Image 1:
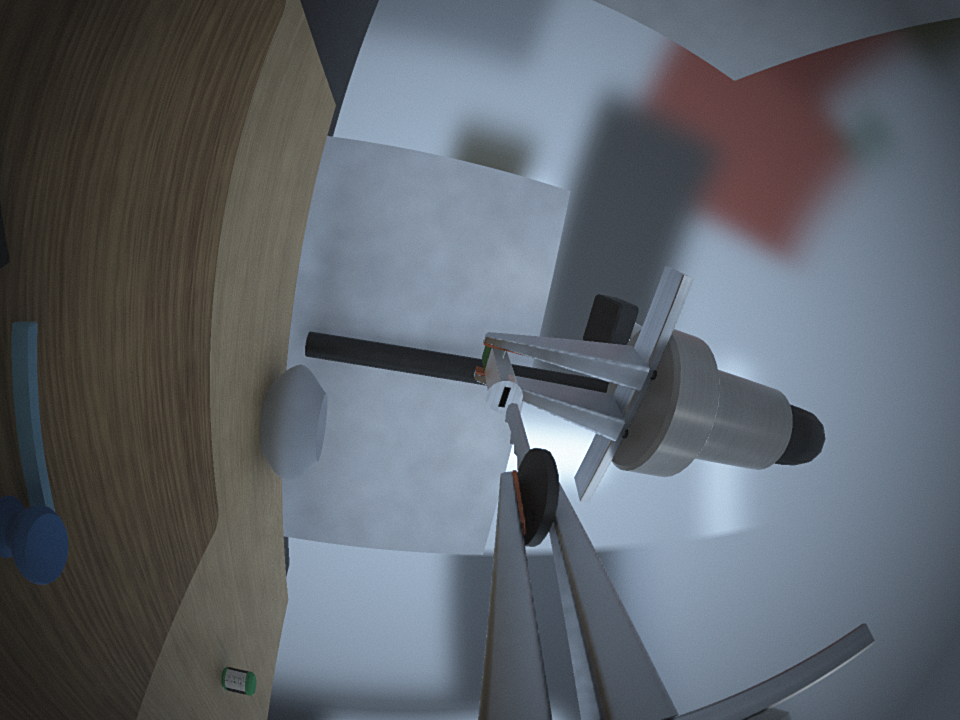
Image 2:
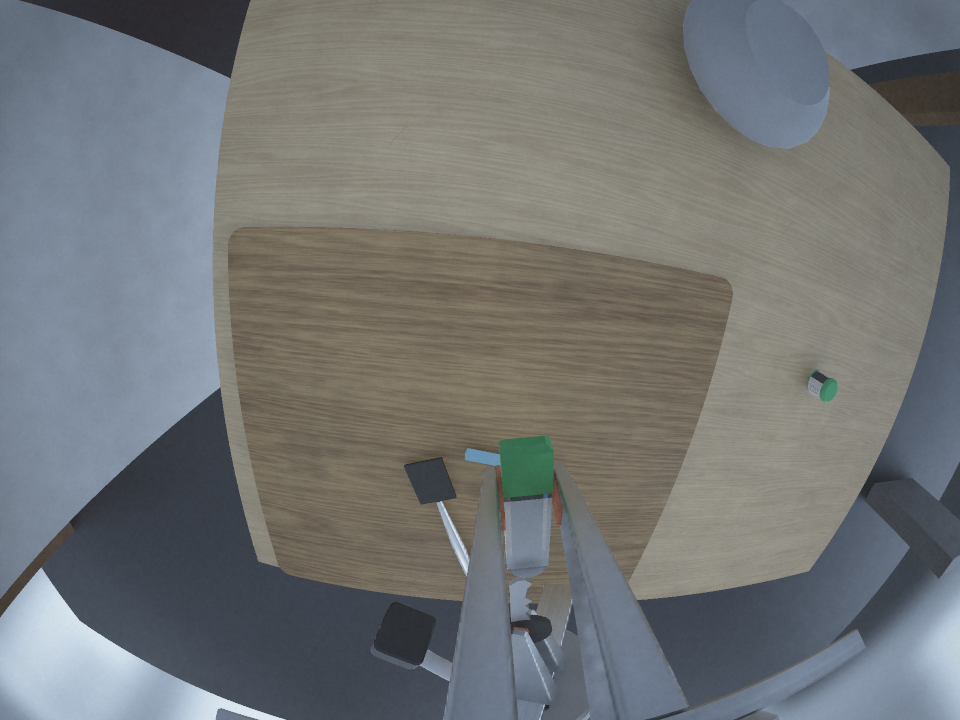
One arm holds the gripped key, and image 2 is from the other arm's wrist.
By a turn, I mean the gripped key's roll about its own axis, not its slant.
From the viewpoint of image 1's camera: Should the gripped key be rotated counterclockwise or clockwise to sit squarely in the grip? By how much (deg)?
21.3° counterclockwise
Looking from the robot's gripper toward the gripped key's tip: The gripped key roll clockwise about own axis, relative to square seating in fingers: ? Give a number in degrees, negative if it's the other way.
21.3
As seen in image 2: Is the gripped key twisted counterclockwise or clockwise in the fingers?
Counterclockwise
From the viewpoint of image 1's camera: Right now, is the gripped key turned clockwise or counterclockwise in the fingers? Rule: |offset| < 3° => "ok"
Clockwise
